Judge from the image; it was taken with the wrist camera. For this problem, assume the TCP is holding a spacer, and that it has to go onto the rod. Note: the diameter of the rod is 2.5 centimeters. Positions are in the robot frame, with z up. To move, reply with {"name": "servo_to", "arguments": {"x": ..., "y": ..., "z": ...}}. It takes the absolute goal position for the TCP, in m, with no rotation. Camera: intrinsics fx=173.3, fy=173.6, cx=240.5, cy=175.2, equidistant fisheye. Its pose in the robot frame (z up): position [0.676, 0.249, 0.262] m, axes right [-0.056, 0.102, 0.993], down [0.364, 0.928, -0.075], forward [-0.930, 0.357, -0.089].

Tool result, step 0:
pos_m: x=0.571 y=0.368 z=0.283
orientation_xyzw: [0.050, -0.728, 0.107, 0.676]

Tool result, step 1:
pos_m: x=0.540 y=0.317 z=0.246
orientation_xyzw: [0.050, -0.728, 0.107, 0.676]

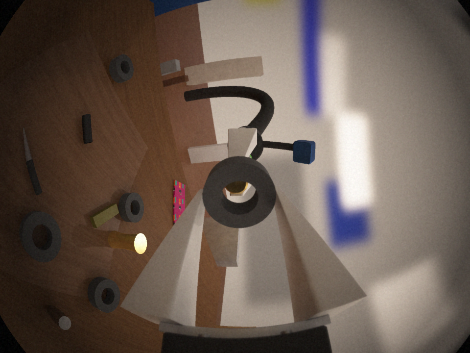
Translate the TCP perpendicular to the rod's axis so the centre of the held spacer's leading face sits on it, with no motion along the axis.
{"name": "servo_to", "arguments": {"x": 0.540, "y": 0.317, "z": 0.241}}

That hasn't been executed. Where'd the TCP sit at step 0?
x=0.571 y=0.368 z=0.283

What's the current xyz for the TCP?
x=0.540 y=0.317 z=0.246
